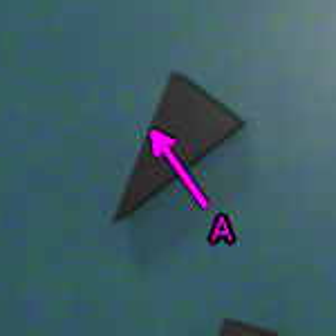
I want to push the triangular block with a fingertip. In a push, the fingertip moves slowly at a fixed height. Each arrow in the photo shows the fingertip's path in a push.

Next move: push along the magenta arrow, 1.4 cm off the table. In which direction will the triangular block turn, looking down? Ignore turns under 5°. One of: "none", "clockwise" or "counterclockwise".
clockwise
